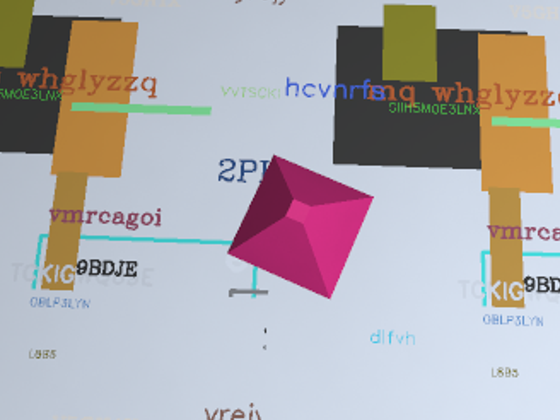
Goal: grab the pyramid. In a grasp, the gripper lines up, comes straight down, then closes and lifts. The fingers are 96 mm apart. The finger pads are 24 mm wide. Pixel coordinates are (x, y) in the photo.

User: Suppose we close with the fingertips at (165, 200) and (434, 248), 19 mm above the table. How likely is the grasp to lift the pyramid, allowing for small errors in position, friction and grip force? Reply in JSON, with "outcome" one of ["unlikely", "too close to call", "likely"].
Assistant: {"outcome": "too close to call"}
